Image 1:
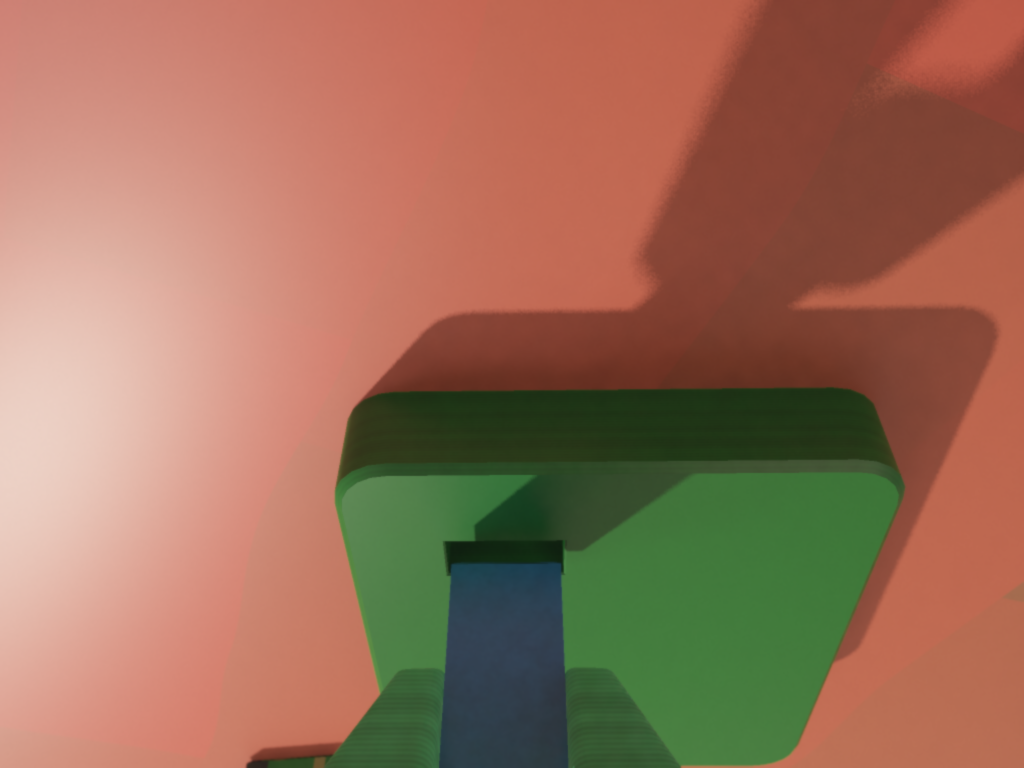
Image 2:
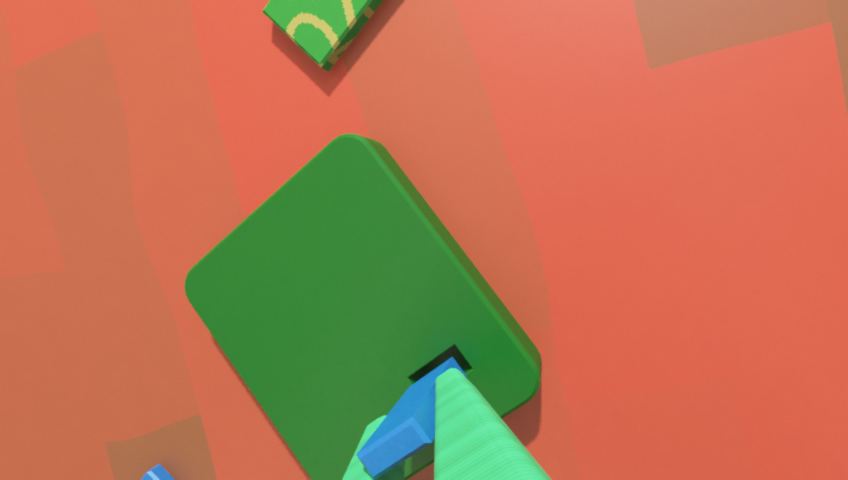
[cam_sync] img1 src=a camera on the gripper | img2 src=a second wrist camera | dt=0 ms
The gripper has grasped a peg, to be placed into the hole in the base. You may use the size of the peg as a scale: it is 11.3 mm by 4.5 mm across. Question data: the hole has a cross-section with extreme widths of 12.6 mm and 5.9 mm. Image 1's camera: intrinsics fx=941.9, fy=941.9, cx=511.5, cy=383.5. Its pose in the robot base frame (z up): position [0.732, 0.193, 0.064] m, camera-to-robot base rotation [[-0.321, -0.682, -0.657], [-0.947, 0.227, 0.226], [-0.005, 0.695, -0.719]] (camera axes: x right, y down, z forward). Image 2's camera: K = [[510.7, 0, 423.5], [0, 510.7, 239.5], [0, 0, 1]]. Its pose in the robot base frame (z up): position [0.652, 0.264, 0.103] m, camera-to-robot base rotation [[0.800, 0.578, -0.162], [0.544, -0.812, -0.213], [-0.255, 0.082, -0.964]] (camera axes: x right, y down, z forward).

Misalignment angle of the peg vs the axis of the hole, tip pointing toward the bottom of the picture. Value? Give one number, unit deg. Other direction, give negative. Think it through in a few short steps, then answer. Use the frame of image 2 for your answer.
Tip at [438, 380]
20 mm back along its center line: [410, 422]
If it were straight, that would be at [410, 422]
The difference has a component of 0.0 px toward the bottom of the picture
At about 5.94 px/mm, that's 0.0 / 5.94 = 0.0 mm
Its tail end leans asin(0.0 / 20) = 0° that way
=> 0
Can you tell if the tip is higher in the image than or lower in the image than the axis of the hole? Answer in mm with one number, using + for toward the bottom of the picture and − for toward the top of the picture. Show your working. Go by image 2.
Tip at [438, 380], hole at [439, 373]
Gap along the axis ≈ 2.1 mm
Pushed straight in, it lands at [440, 376]
Its miss has a component of 2.9 px toward the bottom of the picture
Scale that way ≈ 4.77 px/mm
Offset = 2.9 / 4.77 = 0.6 mm
=> +0.6
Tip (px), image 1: [506, 571]
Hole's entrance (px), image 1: [505, 558]
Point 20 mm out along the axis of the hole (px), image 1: [503, 738]
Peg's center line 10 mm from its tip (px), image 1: [505, 657]
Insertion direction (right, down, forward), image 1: [0.01, -0.69, 0.72]
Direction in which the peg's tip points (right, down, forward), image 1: [0.01, -0.69, 0.72]
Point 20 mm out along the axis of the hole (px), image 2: [412, 413]
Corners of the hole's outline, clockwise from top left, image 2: [407, 378], [454, 344], [472, 368], [424, 401]
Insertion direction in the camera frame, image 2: [0.25, -0.08, 0.96]
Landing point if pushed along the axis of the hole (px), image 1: [506, 554]
